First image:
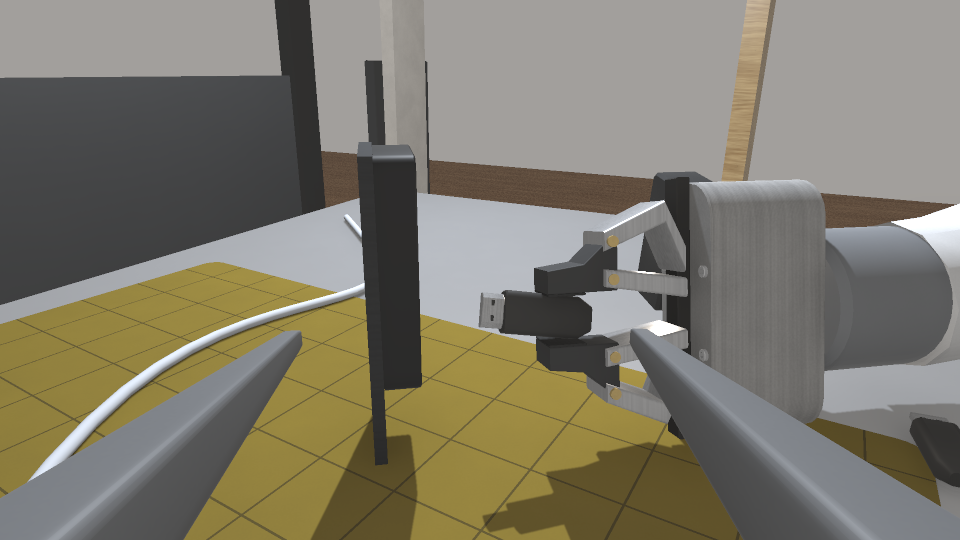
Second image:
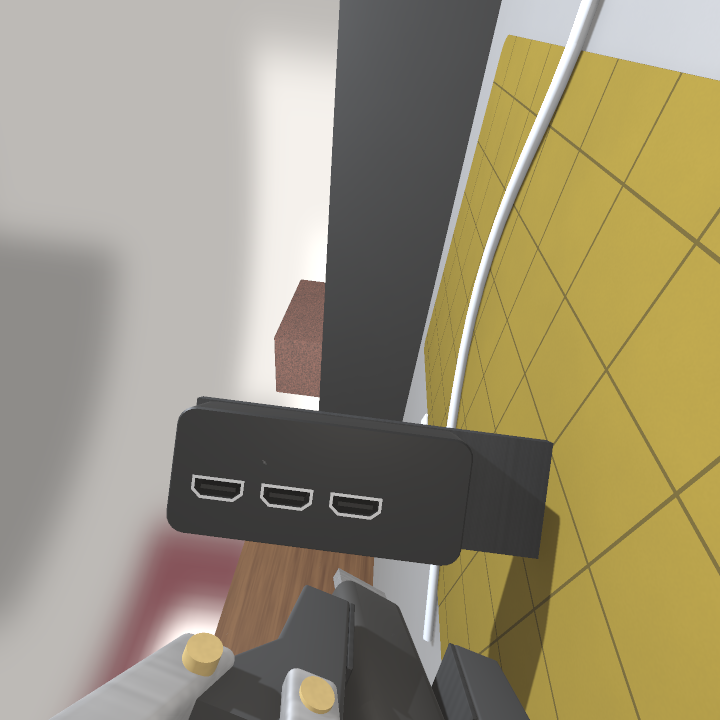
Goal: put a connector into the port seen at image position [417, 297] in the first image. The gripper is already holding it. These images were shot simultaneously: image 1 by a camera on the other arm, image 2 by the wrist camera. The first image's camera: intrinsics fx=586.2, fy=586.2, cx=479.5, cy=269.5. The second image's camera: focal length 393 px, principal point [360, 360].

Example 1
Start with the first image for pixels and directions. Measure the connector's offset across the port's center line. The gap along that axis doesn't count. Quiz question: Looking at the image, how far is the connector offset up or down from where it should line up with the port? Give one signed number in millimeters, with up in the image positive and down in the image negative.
-6.3 mm
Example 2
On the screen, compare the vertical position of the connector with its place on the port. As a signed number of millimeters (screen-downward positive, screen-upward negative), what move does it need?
-6.3 mm
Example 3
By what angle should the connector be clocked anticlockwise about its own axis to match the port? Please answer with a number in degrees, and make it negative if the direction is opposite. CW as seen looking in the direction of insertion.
25.2
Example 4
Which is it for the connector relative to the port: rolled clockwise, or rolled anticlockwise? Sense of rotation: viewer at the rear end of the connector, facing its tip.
Clockwise
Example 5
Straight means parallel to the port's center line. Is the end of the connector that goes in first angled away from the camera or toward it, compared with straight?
toward
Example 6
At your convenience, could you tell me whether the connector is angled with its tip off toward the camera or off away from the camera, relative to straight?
Toward
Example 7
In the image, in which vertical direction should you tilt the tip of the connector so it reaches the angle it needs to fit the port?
Down
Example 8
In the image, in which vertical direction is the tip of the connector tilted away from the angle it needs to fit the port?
Up
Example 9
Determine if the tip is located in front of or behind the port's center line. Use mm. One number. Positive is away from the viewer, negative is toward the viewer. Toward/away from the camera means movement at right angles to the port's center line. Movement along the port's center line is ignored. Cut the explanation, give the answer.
-9.4
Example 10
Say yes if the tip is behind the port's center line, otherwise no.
No
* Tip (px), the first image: [480, 309]
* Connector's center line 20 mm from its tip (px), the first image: [528, 313]
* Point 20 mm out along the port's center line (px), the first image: [465, 295]
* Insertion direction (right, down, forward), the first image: [-0.98, 0.05, -0.17]
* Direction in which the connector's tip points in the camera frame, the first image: [-0.97, -0.10, -0.23]
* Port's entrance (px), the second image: [355, 506]
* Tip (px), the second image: [357, 587]
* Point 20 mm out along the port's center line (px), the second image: [354, 535]
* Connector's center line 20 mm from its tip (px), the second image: [372, 645]
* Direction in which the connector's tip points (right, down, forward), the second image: [-0.16, -0.02, 0.99]
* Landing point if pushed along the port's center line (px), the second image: [357, 542]
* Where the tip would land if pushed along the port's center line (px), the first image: [419, 313]
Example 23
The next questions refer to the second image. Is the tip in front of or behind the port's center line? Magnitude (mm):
11.3 mm behind
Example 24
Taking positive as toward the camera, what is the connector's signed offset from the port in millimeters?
-11.3 mm
